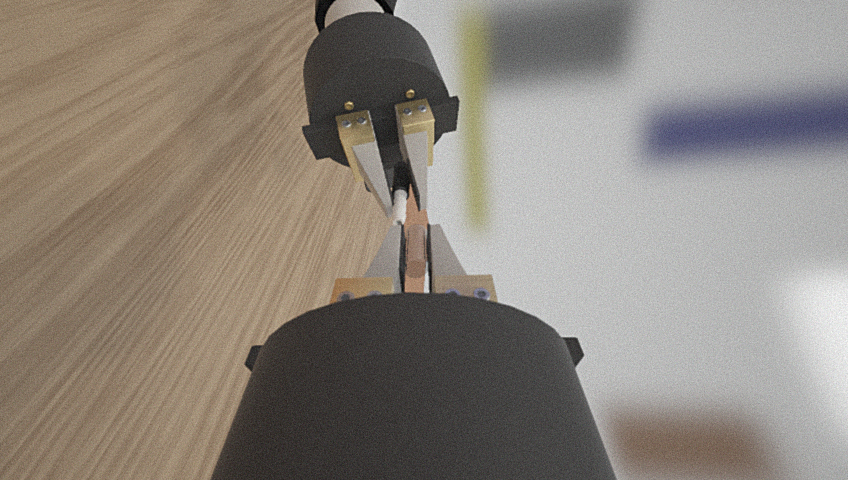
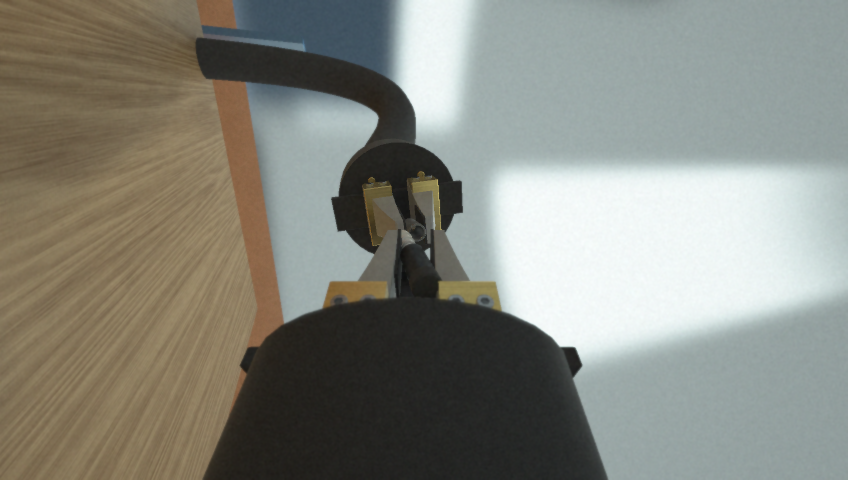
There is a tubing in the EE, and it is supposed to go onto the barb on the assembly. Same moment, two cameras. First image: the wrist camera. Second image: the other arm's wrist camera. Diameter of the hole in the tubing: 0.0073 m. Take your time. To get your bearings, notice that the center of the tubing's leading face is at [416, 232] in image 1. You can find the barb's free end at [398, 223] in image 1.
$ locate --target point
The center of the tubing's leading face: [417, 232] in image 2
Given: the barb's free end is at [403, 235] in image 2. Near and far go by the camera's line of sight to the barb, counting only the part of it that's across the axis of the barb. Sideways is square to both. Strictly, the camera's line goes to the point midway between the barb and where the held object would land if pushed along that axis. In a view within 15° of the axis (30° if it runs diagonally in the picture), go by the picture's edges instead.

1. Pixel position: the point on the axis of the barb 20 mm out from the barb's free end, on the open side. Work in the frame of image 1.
[396, 252]
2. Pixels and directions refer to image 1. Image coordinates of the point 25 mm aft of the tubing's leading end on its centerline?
[415, 268]
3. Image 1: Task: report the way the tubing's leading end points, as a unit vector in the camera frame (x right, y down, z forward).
[-0.01, -0.53, 0.85]
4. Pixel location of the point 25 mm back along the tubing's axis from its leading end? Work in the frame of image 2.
[409, 226]
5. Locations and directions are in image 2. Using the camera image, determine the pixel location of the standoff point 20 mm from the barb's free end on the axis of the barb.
[397, 223]
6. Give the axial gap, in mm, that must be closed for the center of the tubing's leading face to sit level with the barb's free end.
12.1 mm
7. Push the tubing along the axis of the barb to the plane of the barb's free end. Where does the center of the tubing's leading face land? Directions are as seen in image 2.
[422, 240]
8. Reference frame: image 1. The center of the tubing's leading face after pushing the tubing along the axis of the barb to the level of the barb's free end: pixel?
[416, 216]
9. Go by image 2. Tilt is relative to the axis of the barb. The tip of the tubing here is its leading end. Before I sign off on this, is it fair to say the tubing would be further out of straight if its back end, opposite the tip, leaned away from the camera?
Yes
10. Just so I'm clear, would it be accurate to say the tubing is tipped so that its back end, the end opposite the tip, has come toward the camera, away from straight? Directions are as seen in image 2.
No
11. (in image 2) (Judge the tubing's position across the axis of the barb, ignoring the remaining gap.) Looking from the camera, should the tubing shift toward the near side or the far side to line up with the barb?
Near side
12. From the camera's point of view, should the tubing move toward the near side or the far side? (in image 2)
Toward the near side.
